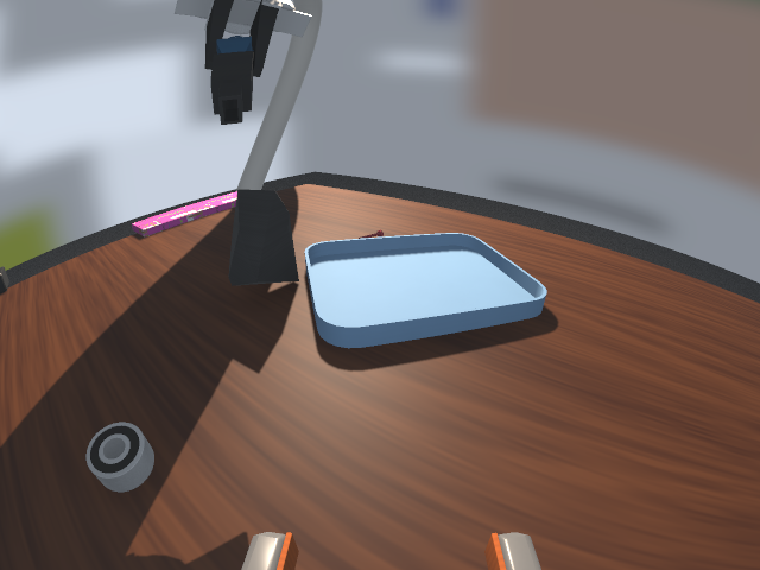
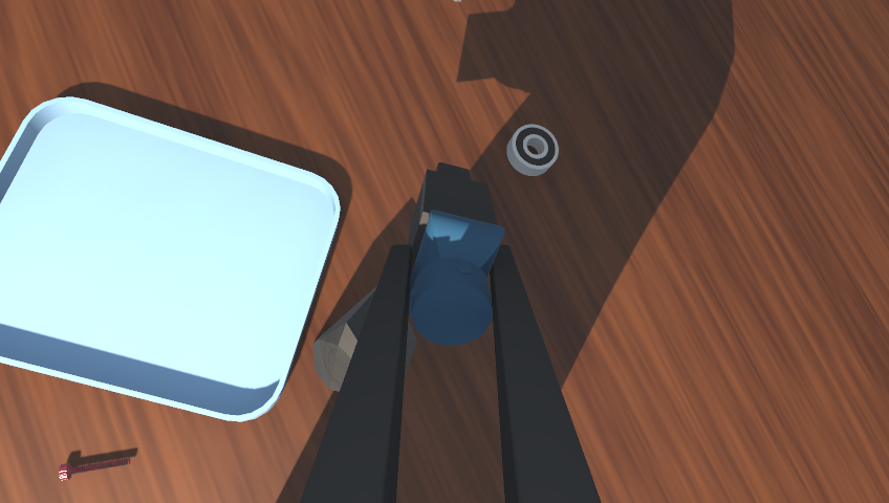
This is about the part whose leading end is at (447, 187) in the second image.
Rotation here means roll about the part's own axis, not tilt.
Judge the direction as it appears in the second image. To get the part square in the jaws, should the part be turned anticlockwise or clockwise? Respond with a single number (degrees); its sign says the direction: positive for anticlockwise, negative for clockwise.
16
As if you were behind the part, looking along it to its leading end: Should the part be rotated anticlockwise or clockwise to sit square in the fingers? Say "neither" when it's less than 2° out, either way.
anticlockwise
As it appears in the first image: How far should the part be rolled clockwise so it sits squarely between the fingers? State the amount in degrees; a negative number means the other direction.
16
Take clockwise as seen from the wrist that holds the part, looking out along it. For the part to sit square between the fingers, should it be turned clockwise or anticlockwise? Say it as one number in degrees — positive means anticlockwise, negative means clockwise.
16
